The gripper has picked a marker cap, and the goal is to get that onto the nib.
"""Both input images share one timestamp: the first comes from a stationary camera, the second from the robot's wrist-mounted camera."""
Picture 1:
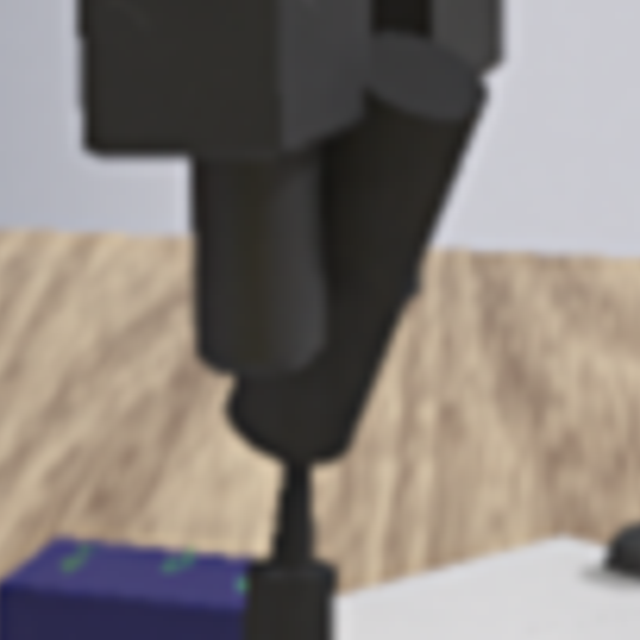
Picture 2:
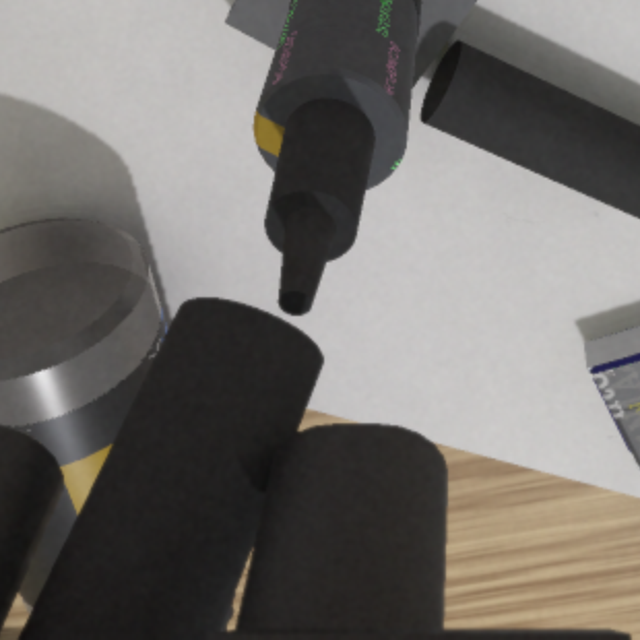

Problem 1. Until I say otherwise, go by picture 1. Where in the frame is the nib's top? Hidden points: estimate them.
(297, 459)
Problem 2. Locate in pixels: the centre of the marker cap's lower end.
(287, 426)
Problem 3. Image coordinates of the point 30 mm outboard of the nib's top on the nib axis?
(312, 150)
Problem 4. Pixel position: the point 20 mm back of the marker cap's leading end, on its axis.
(350, 258)
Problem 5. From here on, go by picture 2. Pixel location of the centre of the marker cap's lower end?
(253, 333)
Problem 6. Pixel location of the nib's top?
(295, 303)
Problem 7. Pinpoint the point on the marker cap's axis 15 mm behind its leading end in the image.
(178, 505)
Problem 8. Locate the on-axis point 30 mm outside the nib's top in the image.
(228, 619)
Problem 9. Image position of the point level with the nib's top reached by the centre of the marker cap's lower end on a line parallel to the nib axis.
(260, 302)
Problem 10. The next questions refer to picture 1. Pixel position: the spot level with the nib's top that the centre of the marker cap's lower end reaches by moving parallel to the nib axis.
(285, 465)
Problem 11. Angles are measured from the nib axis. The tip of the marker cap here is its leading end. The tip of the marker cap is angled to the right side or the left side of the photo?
It is angled to the left side.
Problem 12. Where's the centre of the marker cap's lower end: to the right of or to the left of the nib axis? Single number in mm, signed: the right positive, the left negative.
-1.1
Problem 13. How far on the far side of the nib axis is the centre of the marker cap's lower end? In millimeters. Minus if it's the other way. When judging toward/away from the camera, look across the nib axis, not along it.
-2.8
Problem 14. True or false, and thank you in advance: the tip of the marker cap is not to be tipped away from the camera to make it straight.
True
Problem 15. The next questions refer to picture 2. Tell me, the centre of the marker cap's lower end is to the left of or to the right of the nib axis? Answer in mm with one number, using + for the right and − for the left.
-3.0
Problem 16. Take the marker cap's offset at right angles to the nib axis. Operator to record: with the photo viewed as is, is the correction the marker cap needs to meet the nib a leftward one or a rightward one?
Rightward
